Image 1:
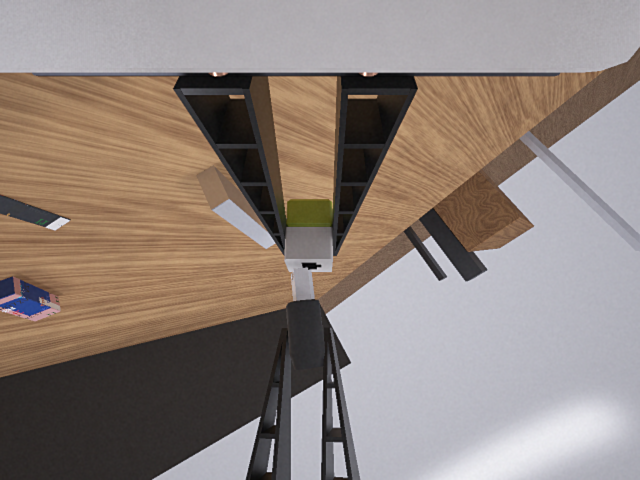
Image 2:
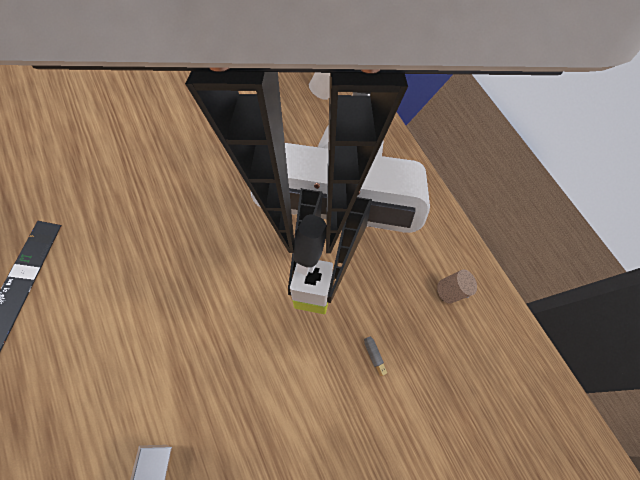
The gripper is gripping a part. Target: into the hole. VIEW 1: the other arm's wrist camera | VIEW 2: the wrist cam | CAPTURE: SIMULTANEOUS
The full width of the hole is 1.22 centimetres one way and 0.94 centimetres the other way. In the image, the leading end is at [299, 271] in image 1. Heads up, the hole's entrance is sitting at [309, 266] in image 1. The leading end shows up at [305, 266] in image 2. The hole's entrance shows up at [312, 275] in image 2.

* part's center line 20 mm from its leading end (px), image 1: [303, 314]
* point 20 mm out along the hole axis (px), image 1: [308, 307]
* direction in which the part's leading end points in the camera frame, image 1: [-0.13, -0.93, 0.34]
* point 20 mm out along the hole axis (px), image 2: [311, 258]
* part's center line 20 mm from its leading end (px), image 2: [308, 249]
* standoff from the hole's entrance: 3.6 mm
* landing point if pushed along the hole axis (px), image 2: [305, 269]
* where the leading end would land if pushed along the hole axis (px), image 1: [299, 264]

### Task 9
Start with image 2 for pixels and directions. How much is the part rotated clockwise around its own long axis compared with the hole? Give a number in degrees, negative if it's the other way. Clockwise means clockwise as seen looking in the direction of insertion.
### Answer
+12

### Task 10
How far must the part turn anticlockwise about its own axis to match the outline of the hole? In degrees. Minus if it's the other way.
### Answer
+12

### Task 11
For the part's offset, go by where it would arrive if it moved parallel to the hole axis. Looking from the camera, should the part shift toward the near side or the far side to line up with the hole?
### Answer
Near side

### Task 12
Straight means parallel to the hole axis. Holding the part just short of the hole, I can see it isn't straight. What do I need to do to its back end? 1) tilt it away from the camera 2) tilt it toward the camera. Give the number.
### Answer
1

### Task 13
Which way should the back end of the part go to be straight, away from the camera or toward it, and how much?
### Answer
Away from the camera, 2 degrees.

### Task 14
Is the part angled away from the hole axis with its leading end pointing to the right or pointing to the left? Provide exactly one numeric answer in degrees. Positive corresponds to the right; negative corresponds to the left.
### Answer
-7

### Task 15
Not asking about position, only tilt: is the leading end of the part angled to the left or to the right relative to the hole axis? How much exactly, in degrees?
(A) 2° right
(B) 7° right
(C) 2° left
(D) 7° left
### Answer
D

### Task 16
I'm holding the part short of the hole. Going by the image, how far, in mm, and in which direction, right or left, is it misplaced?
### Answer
3.5 mm, left

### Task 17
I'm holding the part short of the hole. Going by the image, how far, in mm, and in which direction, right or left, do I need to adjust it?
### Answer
3.5 mm, right
